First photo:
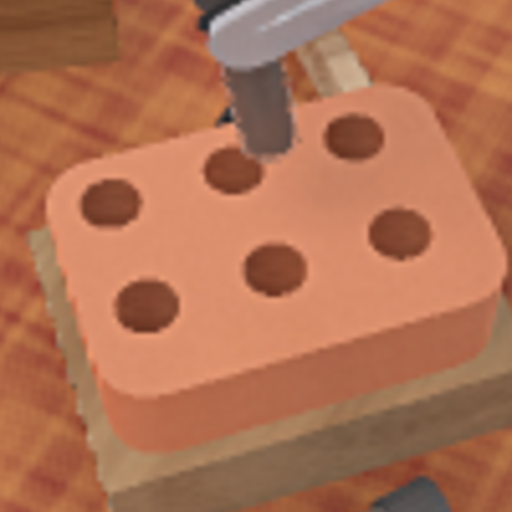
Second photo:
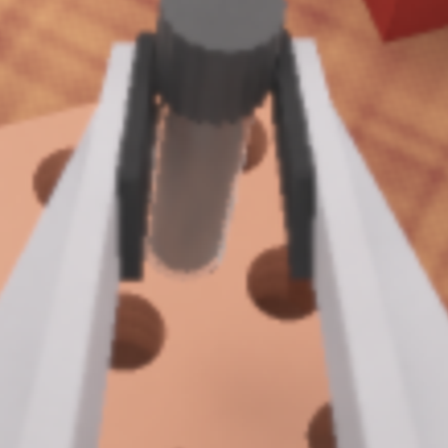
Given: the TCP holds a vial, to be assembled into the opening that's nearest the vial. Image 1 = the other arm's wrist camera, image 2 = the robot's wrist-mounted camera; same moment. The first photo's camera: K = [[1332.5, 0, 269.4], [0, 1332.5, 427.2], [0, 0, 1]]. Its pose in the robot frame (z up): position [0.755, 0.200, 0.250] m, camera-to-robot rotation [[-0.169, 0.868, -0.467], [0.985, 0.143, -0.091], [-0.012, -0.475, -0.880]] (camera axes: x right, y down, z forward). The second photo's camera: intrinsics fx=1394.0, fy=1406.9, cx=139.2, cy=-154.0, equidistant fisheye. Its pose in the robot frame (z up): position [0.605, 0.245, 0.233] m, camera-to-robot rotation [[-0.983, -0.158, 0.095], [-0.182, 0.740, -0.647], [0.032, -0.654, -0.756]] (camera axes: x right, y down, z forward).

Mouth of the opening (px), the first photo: (275, 269)
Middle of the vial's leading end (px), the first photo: (270, 142)
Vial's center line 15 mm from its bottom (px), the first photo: (255, 78)
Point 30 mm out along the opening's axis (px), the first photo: (273, 164)
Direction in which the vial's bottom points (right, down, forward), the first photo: [0.16, 0.50, 0.85]
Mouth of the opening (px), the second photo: (123, 331)
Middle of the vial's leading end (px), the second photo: (182, 249)
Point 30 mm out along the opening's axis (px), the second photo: (128, 243)
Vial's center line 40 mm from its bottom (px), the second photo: (218, 34)
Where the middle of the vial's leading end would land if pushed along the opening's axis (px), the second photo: (171, 329)
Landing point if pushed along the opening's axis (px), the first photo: (272, 239)
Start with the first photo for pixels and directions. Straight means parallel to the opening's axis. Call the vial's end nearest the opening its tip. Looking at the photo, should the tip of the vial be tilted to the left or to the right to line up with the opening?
To the left.
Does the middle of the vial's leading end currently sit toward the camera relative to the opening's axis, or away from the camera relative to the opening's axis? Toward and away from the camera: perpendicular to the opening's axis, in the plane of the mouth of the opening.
Away
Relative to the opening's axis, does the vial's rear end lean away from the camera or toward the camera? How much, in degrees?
Away, 2°
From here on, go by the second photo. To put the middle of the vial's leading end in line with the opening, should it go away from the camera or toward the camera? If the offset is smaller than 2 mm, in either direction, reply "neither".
neither
